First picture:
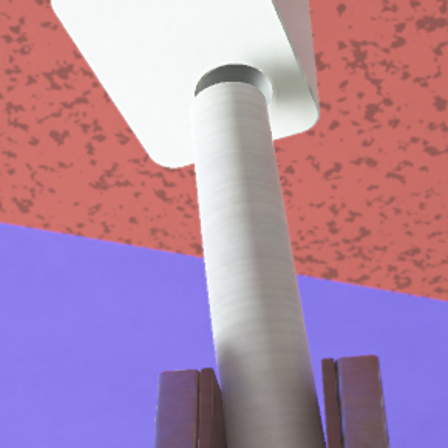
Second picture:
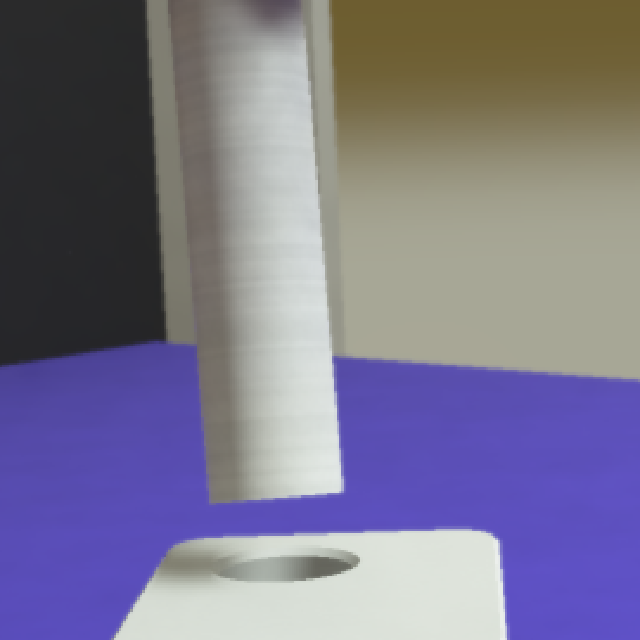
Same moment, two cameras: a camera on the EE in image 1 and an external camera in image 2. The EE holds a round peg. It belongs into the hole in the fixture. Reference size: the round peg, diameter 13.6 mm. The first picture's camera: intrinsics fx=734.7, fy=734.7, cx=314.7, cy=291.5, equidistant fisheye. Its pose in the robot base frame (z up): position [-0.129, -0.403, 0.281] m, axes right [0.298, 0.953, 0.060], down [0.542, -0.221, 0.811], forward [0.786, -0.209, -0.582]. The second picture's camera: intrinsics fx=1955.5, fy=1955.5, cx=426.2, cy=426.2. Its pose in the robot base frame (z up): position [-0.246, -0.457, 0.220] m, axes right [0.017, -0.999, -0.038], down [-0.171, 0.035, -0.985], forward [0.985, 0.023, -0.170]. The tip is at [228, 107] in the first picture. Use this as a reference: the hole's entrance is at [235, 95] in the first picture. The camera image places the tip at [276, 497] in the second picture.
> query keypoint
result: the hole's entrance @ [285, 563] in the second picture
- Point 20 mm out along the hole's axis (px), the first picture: [234, 169]
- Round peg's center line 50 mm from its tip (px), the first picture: [265, 373]
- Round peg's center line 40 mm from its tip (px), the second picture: [243, 107]
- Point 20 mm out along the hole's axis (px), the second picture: [275, 373]
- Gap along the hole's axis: 8 mm
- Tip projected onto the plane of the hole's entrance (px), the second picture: [280, 572]
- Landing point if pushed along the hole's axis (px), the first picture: [229, 81]
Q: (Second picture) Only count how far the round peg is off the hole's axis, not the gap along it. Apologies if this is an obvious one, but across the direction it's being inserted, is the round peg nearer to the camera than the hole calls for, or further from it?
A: nearer
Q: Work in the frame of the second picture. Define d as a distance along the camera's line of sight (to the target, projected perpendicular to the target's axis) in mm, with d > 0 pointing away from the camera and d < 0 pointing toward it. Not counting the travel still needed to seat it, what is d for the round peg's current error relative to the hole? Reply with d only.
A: -4
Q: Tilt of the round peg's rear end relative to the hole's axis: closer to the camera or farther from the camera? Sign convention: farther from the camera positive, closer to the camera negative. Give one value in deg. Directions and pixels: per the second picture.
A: 11
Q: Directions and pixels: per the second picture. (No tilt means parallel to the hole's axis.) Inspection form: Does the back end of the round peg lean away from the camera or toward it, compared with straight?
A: The back end leans 11° away from the camera.
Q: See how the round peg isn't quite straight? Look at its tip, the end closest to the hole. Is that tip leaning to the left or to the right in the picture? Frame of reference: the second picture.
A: Right
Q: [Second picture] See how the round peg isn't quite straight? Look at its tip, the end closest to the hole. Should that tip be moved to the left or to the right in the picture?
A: Left
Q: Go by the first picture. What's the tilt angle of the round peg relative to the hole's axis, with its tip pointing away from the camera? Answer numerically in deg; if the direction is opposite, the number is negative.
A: -9
